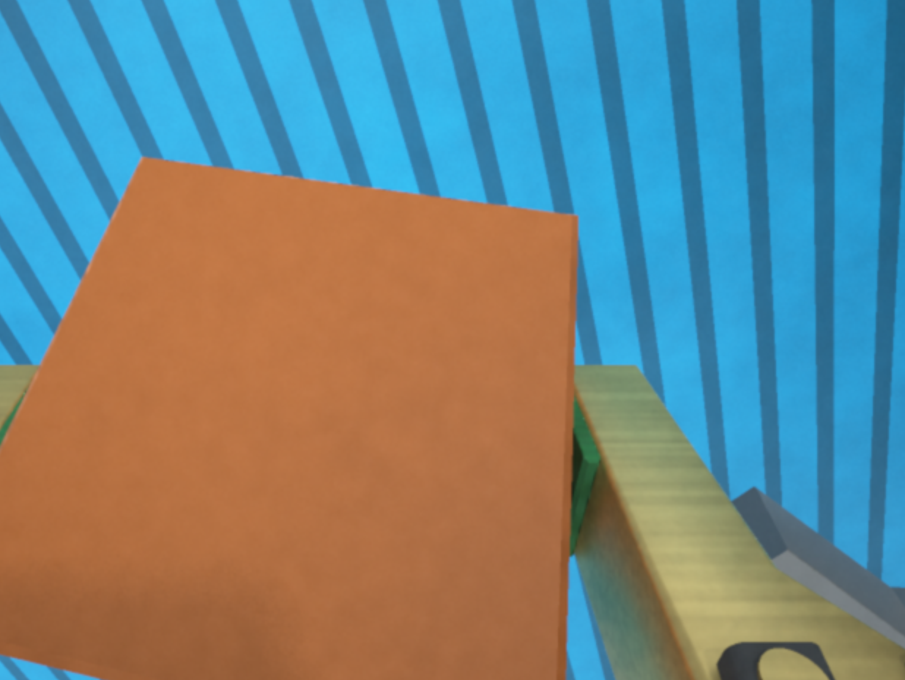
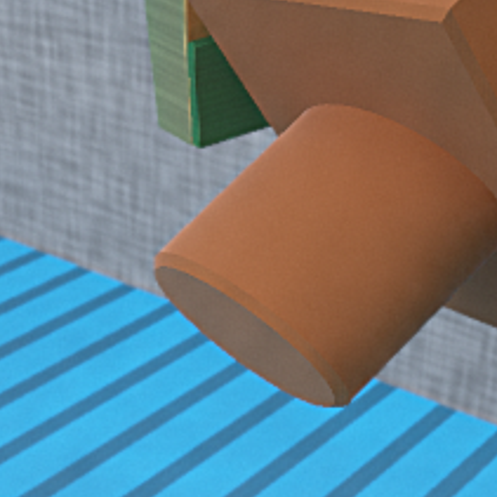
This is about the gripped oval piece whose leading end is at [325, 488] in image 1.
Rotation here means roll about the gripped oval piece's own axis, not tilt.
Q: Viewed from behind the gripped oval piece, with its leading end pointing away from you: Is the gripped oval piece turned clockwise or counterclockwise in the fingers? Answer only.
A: Clockwise
